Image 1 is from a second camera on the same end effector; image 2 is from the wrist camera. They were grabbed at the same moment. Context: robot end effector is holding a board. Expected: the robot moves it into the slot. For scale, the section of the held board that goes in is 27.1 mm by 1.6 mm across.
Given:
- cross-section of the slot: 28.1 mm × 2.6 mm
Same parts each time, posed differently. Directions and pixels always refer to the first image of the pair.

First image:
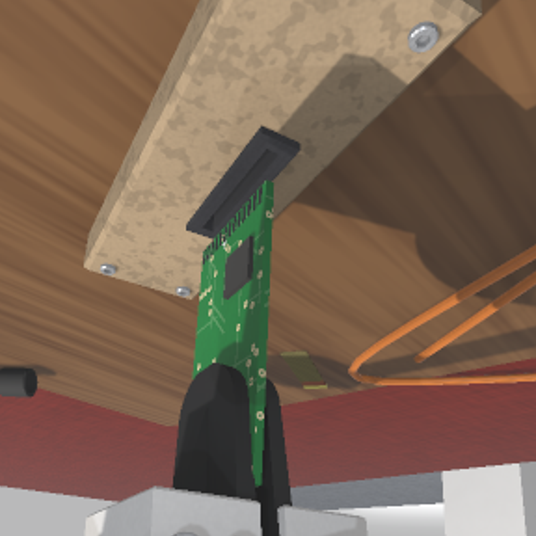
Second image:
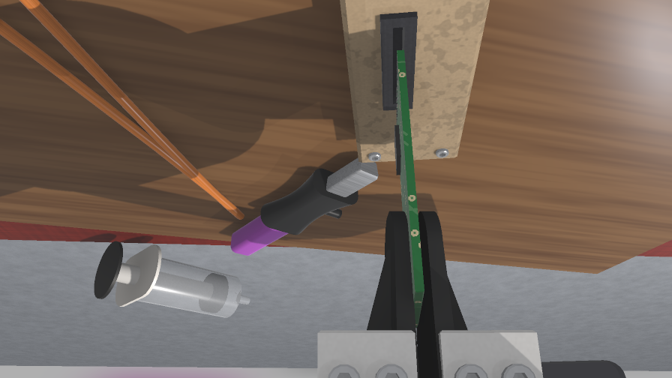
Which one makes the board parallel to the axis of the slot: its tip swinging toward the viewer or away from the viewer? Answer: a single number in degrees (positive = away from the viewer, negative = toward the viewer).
0

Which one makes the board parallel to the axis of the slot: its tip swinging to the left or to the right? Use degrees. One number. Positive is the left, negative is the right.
0

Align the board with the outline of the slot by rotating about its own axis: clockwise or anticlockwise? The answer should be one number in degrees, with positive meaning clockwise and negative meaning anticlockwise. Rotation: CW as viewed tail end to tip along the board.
0

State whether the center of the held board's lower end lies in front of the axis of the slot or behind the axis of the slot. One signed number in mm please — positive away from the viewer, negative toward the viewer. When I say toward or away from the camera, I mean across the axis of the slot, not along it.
0

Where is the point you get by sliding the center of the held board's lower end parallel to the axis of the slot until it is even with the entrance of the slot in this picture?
[236, 194]

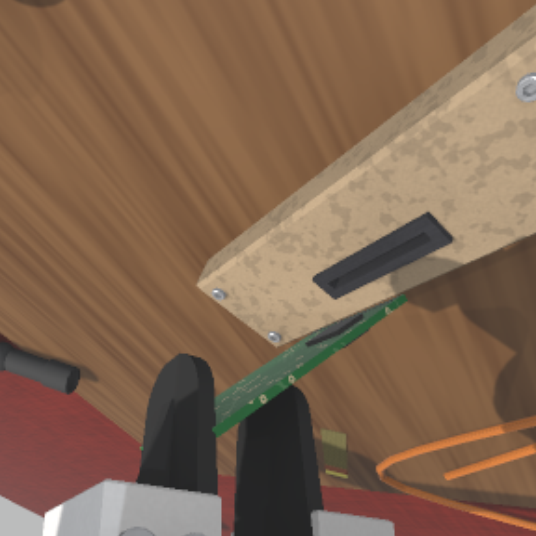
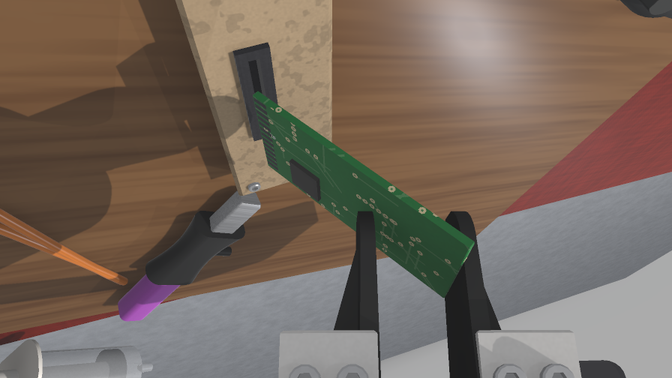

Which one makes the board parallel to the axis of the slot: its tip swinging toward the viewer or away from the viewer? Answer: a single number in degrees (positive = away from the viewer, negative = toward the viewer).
-18

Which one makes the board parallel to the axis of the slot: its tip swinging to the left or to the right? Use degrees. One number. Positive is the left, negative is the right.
25

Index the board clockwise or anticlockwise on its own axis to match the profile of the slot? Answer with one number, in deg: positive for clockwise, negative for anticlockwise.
0

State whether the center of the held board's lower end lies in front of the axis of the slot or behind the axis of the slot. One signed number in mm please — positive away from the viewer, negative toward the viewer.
4

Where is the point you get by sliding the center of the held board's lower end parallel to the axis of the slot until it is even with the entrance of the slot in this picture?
[370, 276]

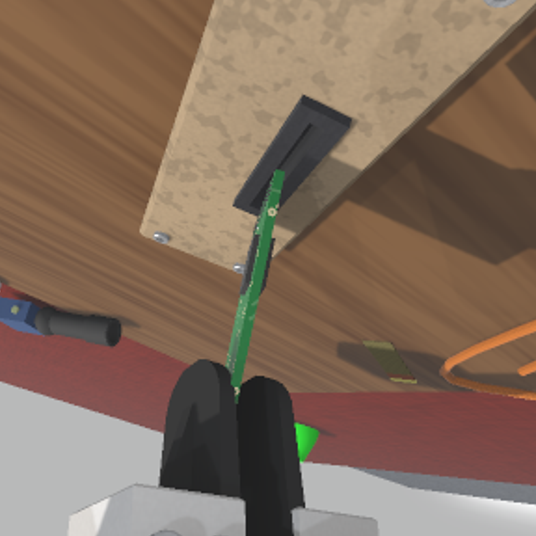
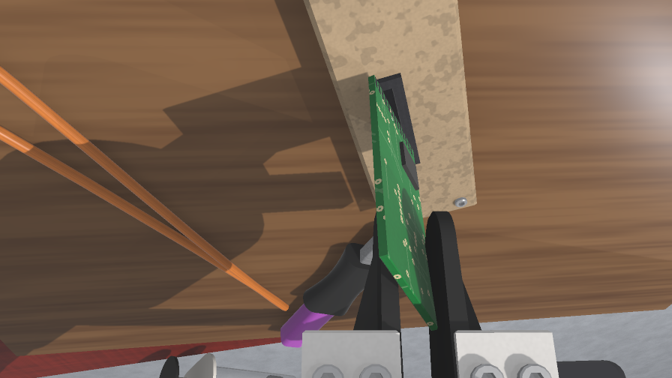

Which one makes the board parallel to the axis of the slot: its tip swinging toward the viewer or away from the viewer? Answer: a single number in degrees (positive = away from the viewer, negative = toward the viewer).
8

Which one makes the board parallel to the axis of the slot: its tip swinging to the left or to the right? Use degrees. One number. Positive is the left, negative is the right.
-4

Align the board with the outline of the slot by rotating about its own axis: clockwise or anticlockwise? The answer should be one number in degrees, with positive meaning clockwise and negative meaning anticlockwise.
11

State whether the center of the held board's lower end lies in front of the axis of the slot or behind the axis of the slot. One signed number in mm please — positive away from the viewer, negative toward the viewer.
7

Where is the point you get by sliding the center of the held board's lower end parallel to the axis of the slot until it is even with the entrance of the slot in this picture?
[270, 192]

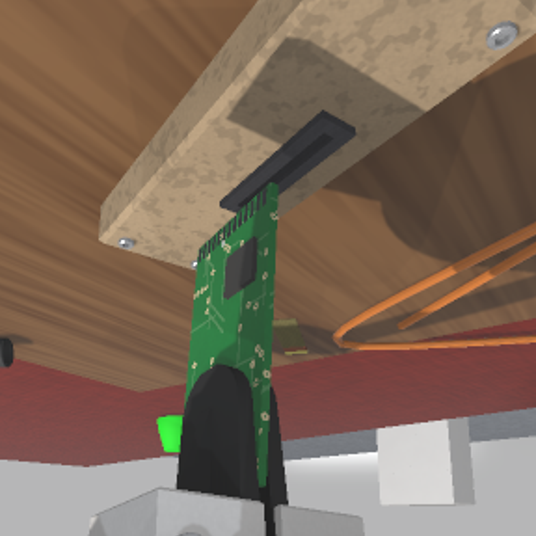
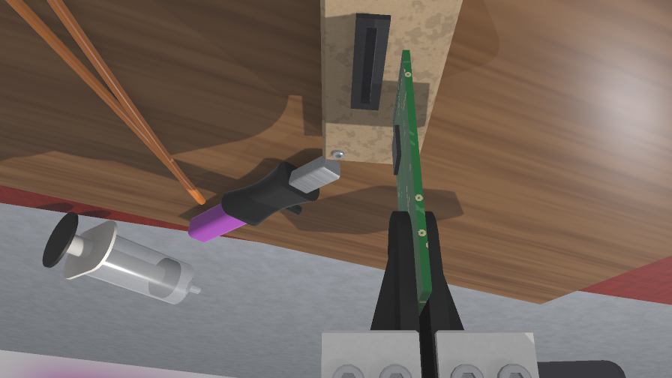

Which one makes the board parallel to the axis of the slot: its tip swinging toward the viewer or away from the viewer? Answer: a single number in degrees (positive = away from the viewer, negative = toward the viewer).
-5

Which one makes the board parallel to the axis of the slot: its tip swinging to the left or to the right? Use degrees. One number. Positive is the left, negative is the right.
3

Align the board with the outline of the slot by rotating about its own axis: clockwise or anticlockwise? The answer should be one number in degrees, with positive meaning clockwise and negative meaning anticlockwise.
2

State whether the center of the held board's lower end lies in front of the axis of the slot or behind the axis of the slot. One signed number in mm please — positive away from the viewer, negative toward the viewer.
-1

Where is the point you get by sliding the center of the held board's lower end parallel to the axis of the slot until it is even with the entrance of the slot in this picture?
[235, 174]

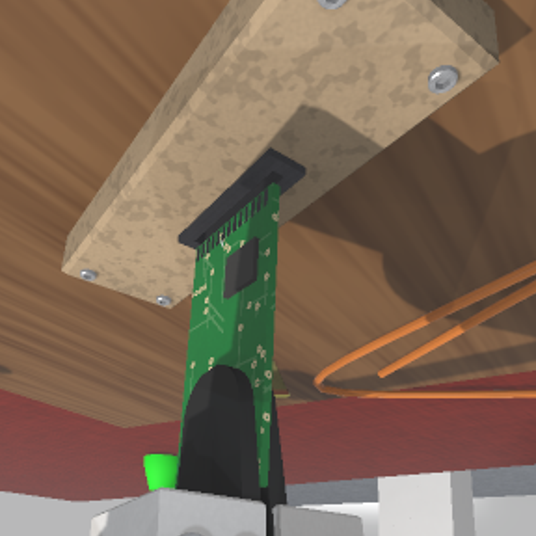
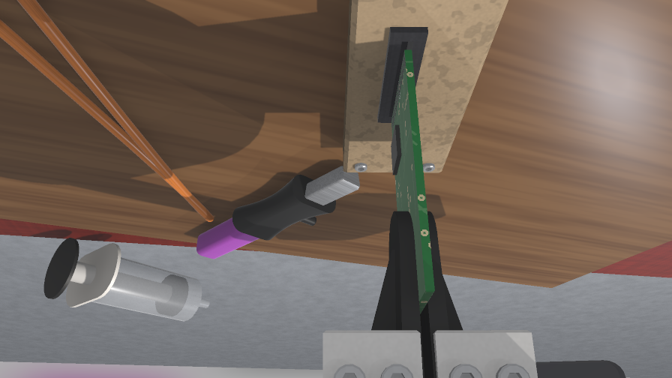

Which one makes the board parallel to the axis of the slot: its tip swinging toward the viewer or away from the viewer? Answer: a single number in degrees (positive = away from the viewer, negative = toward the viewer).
0

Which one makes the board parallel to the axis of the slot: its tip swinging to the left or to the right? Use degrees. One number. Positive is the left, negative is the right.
0

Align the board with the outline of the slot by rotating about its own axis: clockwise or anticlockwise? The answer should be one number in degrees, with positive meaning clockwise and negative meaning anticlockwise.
0

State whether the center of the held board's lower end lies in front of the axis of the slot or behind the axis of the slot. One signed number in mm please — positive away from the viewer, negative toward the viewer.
0

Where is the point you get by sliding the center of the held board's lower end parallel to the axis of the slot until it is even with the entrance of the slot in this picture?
[234, 212]

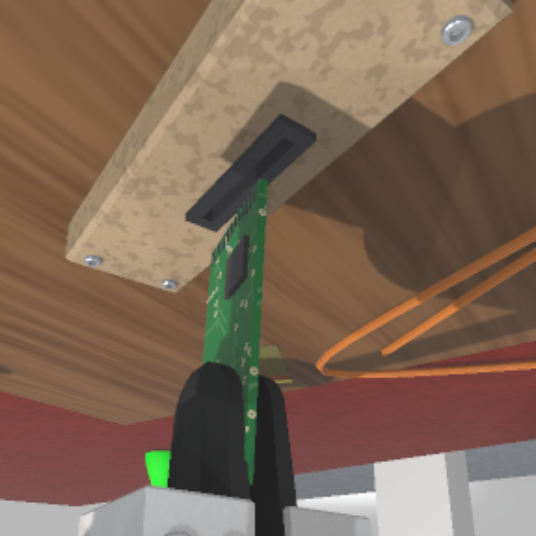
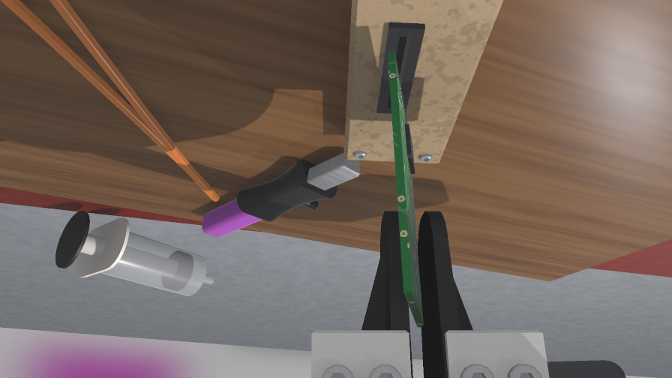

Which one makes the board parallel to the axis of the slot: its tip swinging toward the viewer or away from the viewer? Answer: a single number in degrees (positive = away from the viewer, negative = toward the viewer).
0

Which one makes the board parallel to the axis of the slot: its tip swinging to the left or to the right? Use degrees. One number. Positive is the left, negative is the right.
3

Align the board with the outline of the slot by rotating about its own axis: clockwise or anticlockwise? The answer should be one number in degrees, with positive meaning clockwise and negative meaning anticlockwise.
14

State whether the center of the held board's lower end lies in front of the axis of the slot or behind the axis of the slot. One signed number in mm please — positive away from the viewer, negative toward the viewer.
3

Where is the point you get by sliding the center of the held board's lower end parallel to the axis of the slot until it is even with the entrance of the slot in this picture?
[236, 193]
